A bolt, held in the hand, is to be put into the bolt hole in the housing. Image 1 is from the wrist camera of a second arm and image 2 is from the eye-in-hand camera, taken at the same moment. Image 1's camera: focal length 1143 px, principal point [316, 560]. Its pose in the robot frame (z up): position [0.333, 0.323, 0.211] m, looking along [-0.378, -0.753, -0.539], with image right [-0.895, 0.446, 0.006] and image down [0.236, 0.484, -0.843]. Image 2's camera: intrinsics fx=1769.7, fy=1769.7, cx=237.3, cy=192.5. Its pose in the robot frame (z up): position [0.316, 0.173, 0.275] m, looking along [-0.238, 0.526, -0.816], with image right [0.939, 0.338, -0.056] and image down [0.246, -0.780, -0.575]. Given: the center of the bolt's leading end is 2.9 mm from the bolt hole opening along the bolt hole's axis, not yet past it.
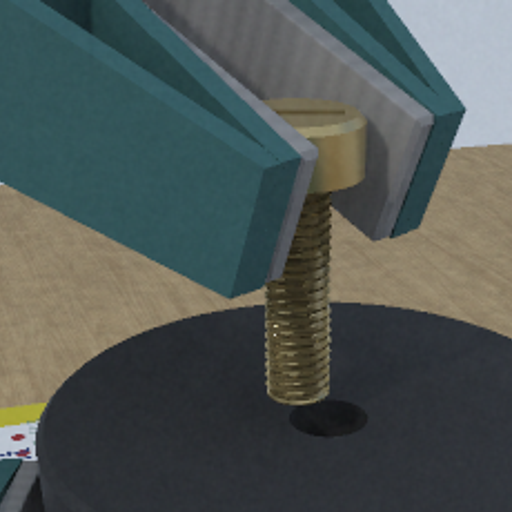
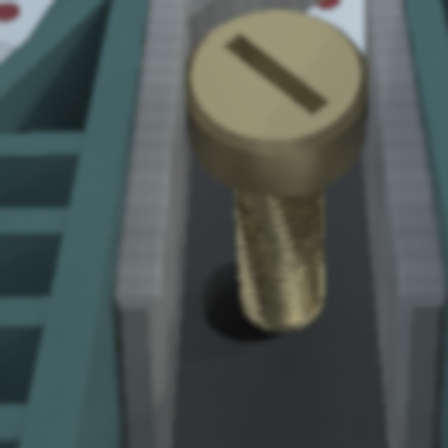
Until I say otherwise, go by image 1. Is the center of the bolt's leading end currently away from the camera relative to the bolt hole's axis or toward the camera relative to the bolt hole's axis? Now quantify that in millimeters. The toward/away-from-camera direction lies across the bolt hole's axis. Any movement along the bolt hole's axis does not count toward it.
toward, 1 mm
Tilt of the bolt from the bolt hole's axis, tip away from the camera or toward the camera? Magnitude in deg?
toward, 1°
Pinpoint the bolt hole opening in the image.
[328, 417]
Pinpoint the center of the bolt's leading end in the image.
[297, 392]
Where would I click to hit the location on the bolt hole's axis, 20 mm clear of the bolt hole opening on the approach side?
[329, 209]
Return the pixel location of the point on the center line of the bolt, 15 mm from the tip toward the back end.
[297, 234]
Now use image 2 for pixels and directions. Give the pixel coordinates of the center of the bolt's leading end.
[282, 297]
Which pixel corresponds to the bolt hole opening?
[250, 300]
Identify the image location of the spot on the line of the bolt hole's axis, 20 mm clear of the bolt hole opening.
[245, 130]
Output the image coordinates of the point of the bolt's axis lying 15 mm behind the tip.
[278, 172]
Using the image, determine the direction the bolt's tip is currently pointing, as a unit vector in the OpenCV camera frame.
[0.04, 0.59, 0.81]
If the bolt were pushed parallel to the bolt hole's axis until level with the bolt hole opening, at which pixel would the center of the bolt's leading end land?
[282, 319]
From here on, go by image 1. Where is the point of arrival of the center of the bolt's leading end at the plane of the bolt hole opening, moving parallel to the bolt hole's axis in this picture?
[298, 420]
